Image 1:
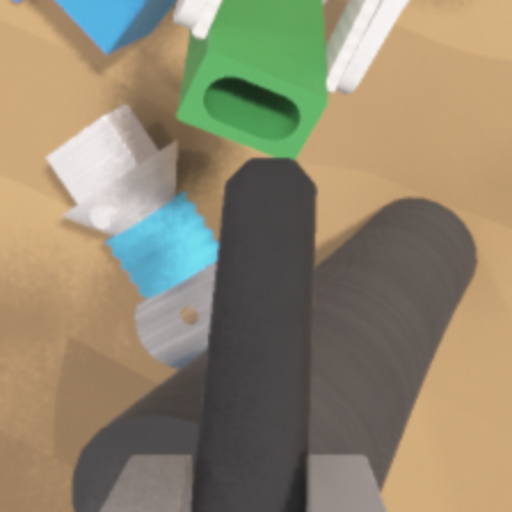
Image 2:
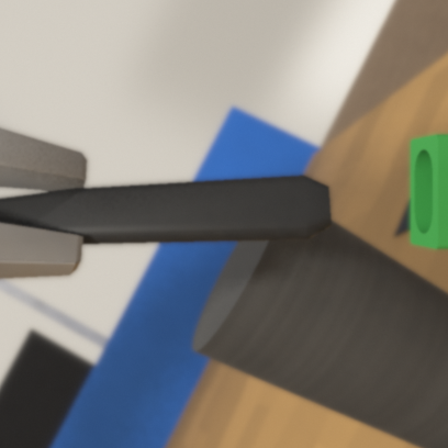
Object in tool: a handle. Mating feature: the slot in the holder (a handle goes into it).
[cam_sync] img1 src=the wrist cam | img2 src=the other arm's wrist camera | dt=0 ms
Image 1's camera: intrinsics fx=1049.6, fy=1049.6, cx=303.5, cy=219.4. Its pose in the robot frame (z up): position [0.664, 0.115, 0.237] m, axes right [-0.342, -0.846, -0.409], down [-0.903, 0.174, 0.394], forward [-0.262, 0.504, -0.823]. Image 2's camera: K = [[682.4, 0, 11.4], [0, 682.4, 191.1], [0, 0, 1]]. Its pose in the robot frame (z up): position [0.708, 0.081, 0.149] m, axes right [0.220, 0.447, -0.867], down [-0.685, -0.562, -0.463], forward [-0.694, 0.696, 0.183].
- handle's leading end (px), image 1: (272, 166)
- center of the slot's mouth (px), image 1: (252, 109)
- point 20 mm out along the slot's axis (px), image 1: (247, 192)
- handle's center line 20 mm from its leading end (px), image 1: (263, 288)
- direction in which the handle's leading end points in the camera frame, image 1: [0.03, -0.77, 0.64]
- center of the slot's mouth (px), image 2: (423, 191)
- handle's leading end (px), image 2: (330, 205)
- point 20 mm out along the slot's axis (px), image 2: (300, 191)
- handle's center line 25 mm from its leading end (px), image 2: (185, 211)
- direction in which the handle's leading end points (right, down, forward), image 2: [0.92, -0.05, -0.40]
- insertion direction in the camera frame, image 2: [0.98, 0.00, -0.21]
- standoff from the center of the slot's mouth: 15.5 mm
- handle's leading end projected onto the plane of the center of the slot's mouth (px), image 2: (428, 206)
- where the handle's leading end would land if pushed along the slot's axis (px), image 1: (273, 104)
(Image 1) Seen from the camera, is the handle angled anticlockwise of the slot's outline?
Yes
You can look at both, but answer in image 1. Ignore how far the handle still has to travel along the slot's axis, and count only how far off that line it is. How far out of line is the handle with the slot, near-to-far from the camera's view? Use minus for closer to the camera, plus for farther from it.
-1.1 mm
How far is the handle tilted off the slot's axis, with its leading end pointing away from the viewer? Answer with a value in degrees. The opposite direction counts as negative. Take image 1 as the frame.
-11.9
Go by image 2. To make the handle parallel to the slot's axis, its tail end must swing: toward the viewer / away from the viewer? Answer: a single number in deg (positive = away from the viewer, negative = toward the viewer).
-11.6
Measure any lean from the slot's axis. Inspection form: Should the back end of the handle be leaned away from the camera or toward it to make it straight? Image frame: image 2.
The back end should be leaned 11.6° toward the camera.
